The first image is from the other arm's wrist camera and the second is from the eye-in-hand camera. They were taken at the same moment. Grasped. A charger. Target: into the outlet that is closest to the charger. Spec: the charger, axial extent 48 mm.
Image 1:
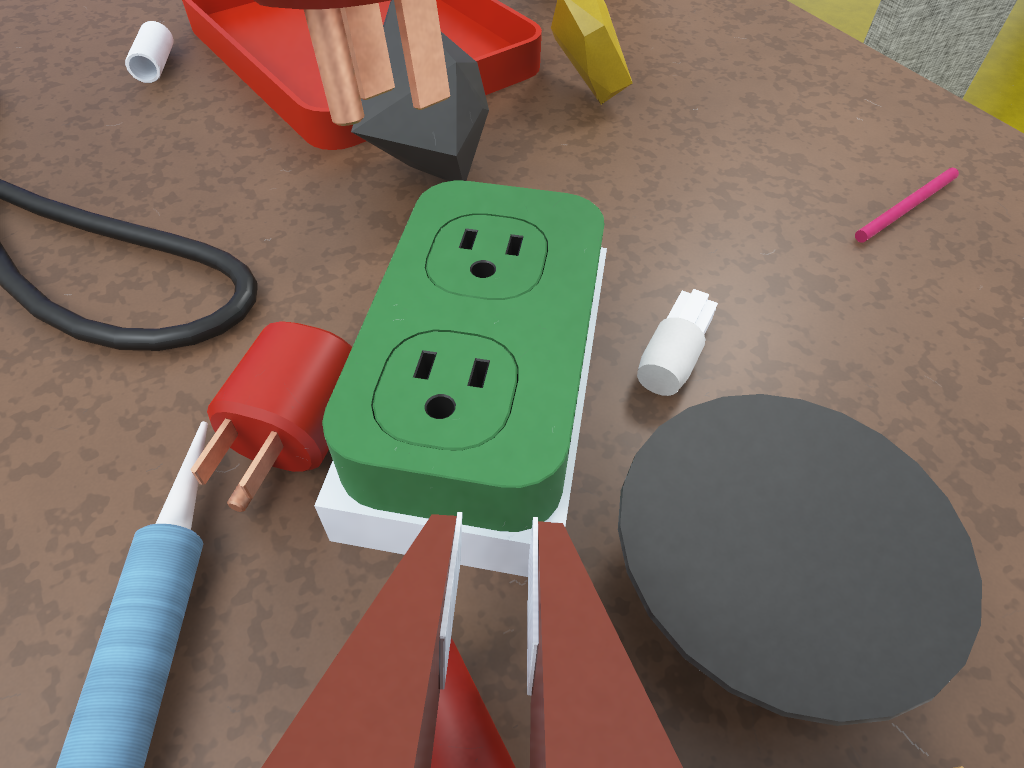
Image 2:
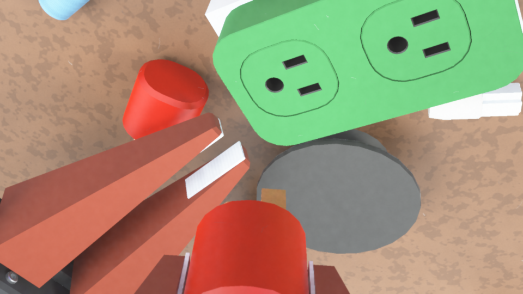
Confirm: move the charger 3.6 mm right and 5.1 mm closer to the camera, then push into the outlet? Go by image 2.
No. That move goes the wrong way. Tilt the charger's tail end 5° left and 14° farther from the camera, pivoting on its leading end. Twist it 30° counterclockwise, as seen from its tail end. Move the charger 3.6 mm right and 5.1 mm farther from the camera. Then slide it straight in.
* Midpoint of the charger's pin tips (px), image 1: (379, 109)
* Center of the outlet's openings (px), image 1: (446, 385)
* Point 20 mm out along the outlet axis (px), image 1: (440, 324)
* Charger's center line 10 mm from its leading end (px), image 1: (364, 37)
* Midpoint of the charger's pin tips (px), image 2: (252, 208)
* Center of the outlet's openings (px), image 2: (289, 80)
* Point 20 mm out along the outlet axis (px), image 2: (282, 116)
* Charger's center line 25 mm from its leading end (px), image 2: (248, 273)
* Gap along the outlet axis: 66.0 mm
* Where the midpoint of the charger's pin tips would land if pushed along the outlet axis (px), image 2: (281, 67)
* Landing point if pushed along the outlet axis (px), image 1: (419, 382)
